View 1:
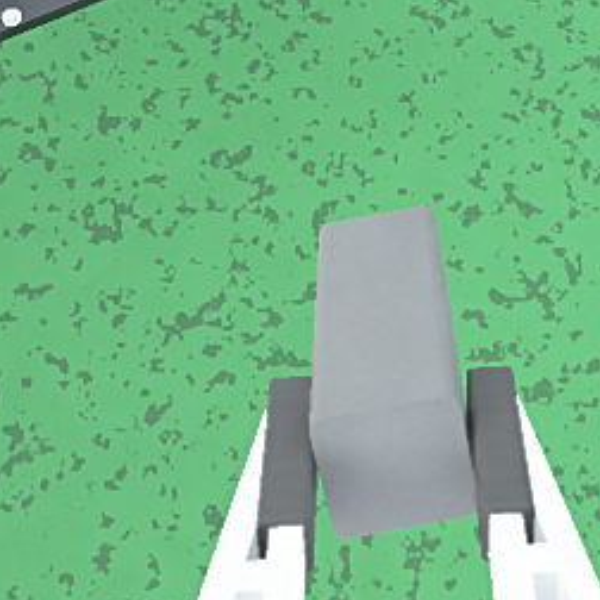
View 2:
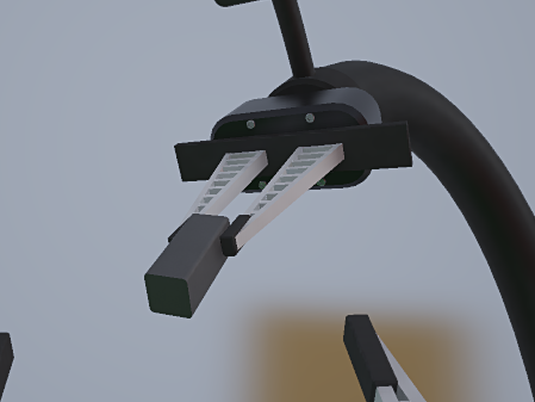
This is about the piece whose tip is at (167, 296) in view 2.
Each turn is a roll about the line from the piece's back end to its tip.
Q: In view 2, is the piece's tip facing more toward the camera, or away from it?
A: toward
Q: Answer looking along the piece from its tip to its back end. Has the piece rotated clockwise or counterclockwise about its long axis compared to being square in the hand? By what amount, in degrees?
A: 8 degrees clockwise
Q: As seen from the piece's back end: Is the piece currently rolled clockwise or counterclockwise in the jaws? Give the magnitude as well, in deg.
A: 8 degrees counterclockwise
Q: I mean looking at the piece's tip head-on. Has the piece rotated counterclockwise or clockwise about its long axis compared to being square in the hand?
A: clockwise
